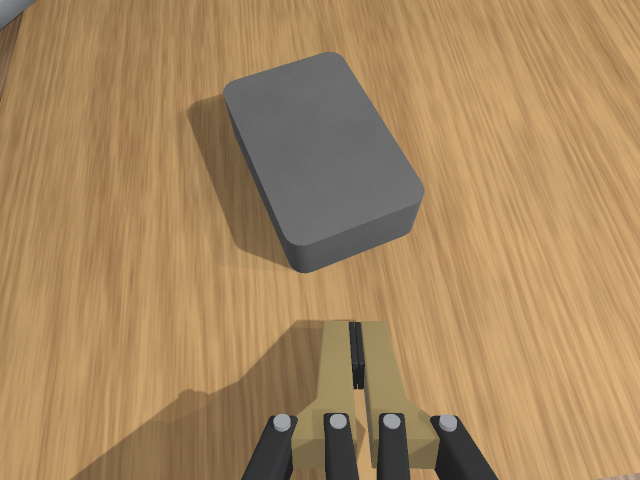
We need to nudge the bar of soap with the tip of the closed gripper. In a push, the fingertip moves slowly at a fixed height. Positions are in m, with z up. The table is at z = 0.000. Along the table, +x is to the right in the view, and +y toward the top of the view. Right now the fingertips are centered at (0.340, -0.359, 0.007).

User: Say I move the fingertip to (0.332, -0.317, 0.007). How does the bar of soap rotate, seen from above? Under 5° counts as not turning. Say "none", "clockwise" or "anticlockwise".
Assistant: none

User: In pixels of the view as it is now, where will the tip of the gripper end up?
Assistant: (332, 232)

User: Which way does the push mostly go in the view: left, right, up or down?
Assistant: up

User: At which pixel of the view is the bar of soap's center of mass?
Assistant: (317, 156)

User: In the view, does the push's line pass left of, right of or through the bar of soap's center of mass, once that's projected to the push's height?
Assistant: Through it
